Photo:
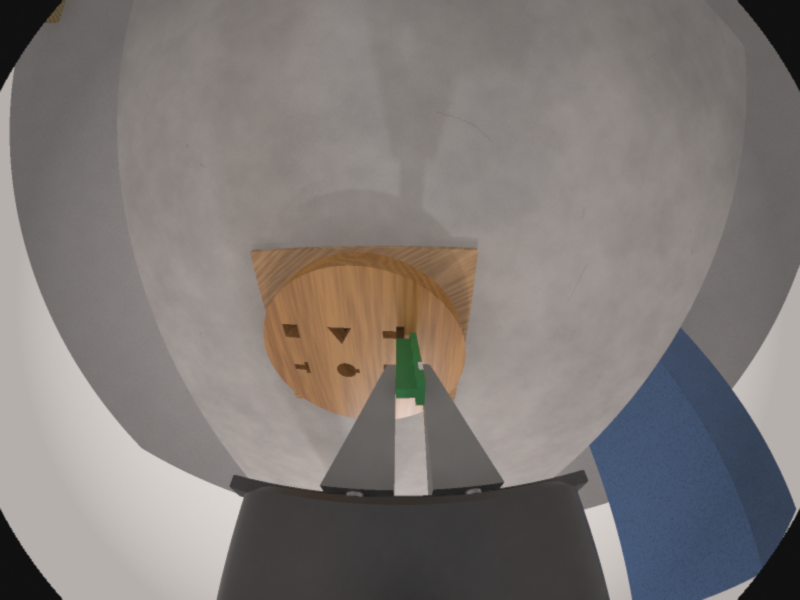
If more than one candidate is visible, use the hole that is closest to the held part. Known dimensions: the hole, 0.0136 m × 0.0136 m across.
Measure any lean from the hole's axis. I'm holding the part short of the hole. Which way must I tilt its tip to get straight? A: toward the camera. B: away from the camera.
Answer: A

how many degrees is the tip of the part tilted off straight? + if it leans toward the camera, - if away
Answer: -19°

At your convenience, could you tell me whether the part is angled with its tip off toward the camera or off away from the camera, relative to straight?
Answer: Away

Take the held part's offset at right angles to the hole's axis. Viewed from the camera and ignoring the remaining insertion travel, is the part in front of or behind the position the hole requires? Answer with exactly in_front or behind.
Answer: behind

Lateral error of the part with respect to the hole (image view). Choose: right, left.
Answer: Right

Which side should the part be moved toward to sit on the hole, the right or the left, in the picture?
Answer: left

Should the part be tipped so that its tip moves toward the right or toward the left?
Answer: Its tip should move toward the right.

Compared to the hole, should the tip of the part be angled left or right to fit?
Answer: Right.

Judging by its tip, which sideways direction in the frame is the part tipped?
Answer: Left
